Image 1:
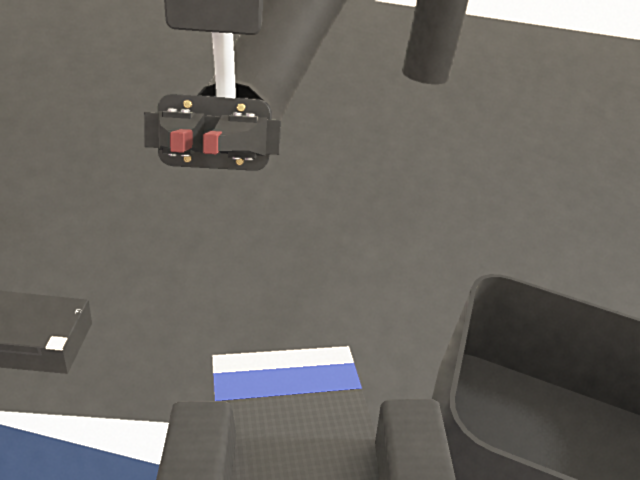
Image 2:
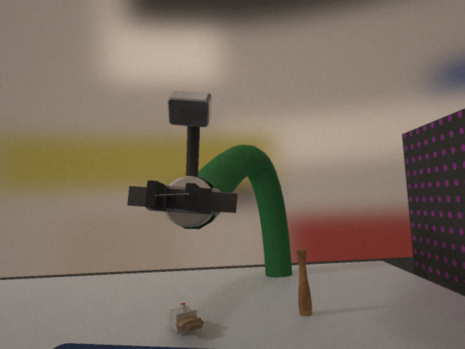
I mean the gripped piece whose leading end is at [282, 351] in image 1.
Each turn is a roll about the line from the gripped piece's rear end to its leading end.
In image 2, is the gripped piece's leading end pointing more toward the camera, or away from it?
toward
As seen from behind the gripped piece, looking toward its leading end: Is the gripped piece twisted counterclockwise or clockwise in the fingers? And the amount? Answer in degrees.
clockwise, 7°
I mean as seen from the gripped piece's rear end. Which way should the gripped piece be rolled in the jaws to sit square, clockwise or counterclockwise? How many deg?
counterclockwise, 7°
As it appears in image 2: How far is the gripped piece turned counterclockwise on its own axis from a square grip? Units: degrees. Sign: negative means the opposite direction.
7
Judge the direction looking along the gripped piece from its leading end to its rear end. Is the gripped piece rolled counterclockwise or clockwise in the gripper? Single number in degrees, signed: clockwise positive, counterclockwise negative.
-7
